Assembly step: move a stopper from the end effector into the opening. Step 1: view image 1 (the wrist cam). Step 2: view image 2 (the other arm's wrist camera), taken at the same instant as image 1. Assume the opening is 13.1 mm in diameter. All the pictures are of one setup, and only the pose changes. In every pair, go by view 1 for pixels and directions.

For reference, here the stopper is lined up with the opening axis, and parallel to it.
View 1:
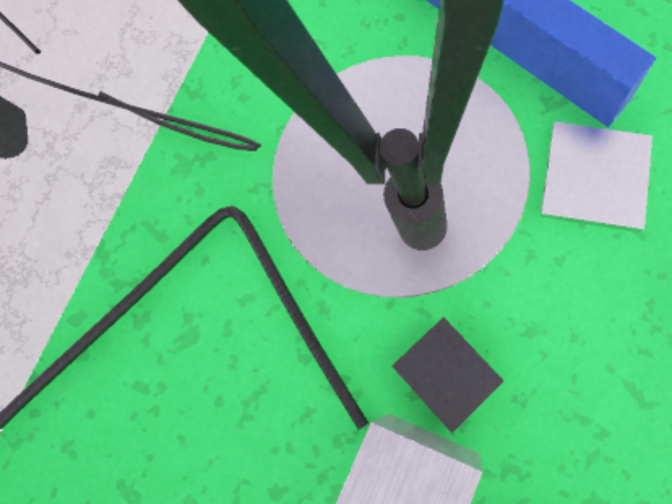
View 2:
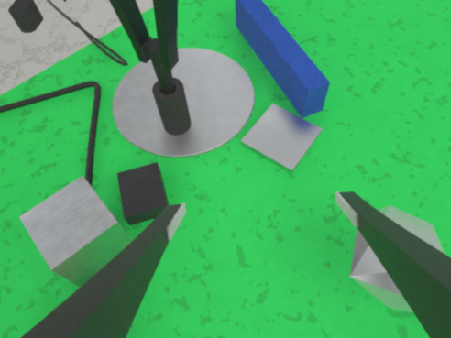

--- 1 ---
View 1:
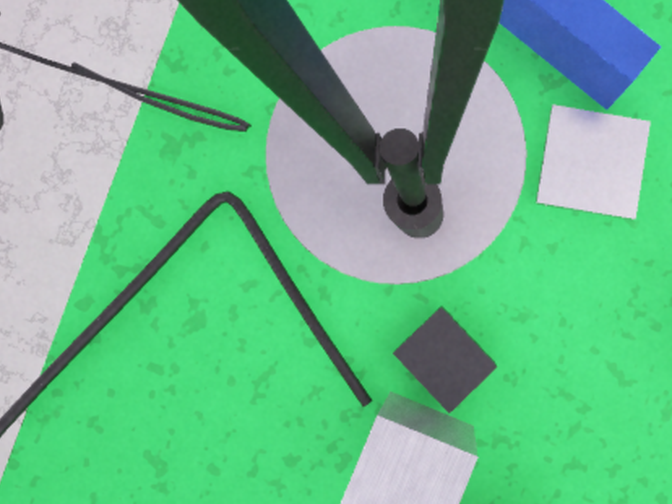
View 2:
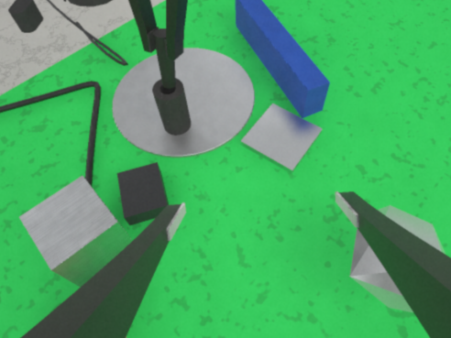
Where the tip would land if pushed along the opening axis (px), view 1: (413, 194)
